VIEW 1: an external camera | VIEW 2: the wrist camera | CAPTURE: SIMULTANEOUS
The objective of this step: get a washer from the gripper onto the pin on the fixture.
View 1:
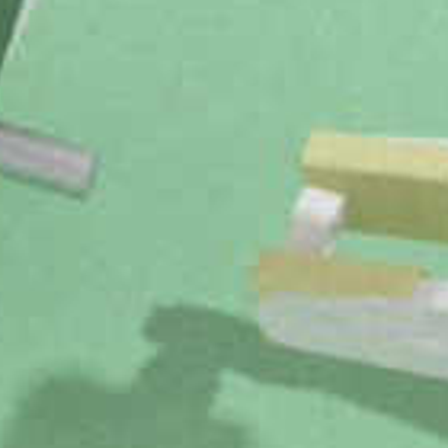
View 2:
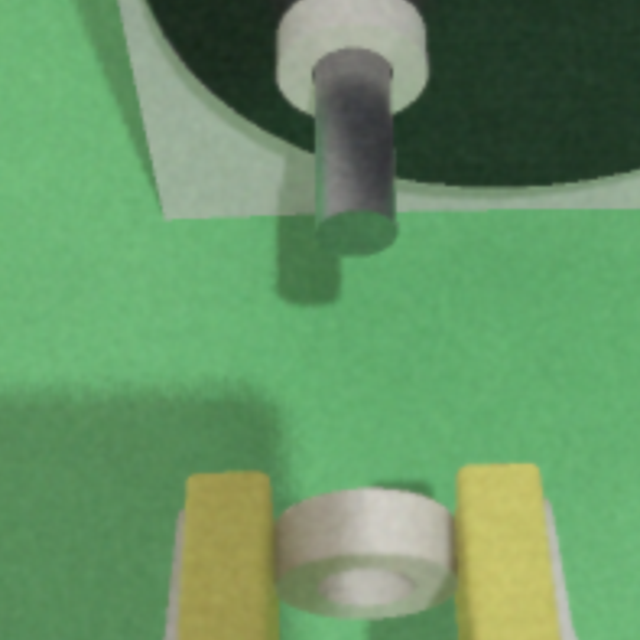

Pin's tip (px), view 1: x=92, y=176
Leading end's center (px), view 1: x=290, y=237
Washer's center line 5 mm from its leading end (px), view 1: x=326, y=248
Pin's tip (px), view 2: x=356, y=234
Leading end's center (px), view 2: x=364, y=525
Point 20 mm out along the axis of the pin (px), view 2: x=362, y=433
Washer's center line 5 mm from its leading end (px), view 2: x=366, y=583
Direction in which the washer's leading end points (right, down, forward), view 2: [-0.04, -0.91, 0.41]
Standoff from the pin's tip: 28.2 mm
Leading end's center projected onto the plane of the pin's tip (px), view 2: x=356, y=234
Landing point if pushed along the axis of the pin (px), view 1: x=92, y=176
